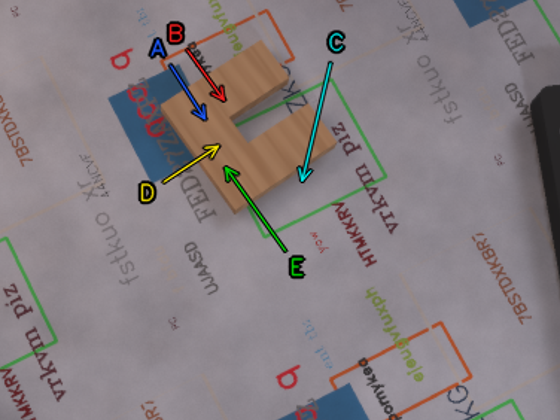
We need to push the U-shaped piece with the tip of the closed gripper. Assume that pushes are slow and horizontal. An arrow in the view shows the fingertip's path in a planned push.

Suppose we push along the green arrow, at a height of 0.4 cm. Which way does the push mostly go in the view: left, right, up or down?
up

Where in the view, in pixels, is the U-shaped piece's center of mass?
(244, 128)

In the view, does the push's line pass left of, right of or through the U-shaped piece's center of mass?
Left of it

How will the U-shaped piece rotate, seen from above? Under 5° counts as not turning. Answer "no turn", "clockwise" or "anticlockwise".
clockwise
